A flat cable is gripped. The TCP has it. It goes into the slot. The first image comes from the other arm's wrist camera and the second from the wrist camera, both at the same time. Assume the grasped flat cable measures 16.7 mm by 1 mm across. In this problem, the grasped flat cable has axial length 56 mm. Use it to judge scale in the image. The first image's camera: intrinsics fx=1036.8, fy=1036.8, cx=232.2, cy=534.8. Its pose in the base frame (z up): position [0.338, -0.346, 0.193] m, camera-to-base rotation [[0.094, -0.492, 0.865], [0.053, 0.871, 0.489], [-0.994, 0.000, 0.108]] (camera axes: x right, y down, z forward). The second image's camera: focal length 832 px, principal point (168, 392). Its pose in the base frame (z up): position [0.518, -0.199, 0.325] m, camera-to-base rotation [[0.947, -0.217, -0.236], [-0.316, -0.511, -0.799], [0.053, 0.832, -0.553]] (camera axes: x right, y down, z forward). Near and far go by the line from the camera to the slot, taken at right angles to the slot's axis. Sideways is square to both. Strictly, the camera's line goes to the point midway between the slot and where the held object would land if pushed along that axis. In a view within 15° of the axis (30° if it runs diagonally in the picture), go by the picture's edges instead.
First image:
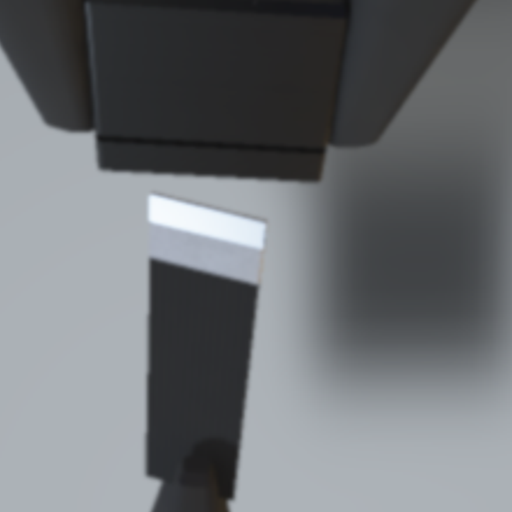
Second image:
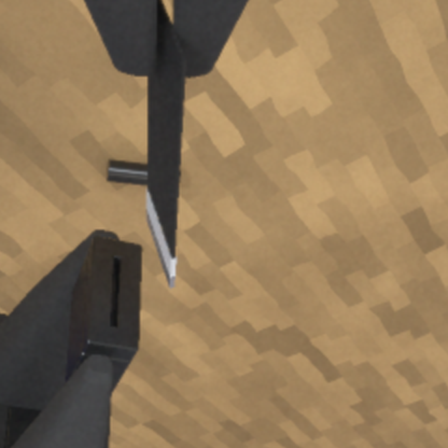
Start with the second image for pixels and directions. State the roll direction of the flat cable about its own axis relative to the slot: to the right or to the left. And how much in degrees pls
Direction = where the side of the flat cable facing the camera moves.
17° right
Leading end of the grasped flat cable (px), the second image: (160, 252)
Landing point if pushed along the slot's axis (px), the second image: (137, 294)
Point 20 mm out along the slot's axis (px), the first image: (206, 253)
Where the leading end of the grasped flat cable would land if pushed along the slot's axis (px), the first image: (212, 115)
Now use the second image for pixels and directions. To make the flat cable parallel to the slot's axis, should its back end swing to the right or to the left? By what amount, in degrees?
15° right
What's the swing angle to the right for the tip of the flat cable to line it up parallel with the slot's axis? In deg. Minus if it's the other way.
-15
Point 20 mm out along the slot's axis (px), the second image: (142, 236)
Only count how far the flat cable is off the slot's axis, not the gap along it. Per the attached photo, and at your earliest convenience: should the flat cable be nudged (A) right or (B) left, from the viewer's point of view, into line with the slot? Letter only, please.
B
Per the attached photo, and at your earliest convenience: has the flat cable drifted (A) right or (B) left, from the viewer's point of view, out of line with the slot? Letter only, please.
A
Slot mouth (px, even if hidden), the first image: (211, 144)
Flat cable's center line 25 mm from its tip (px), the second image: (162, 168)
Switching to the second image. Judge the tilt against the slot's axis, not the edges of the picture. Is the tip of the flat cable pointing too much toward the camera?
No
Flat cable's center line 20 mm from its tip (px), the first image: (200, 324)
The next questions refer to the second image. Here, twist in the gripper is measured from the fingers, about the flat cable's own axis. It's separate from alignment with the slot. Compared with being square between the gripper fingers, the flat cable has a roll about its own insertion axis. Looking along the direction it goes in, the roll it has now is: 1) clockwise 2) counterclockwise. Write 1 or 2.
2
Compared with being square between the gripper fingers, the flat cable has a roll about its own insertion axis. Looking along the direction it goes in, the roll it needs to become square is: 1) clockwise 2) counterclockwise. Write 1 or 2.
1
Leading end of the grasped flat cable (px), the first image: (208, 207)
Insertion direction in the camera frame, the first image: [0.05, -0.41, -0.91]
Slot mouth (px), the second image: (116, 290)
